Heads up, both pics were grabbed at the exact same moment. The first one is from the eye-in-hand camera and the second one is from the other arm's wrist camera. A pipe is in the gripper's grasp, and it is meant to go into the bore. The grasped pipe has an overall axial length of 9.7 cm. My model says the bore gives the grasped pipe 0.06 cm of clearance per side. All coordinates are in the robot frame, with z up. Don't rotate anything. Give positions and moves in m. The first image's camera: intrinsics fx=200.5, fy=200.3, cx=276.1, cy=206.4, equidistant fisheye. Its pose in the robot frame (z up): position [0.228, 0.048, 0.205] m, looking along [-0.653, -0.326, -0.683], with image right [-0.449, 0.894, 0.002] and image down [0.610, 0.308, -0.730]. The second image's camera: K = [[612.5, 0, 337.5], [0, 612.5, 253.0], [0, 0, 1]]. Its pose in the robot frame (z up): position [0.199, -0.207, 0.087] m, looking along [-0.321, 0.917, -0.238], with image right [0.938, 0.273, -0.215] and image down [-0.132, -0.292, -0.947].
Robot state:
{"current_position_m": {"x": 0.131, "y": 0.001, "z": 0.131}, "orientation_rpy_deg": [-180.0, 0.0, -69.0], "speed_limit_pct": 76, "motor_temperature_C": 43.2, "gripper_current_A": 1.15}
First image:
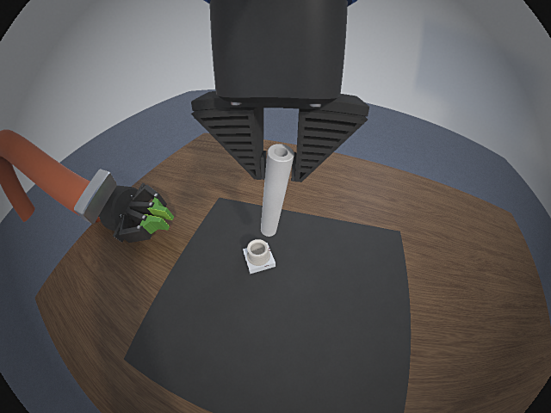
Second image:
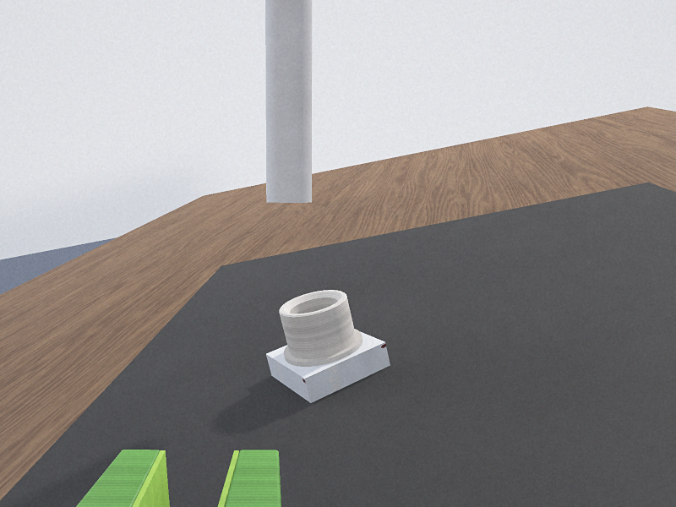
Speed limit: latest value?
76%

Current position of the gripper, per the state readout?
{"x": 0.131, "y": 0.001, "z": 0.131}

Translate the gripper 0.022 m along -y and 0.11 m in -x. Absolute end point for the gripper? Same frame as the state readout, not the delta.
{"x": 0.021, "y": -0.021, "z": 0.131}
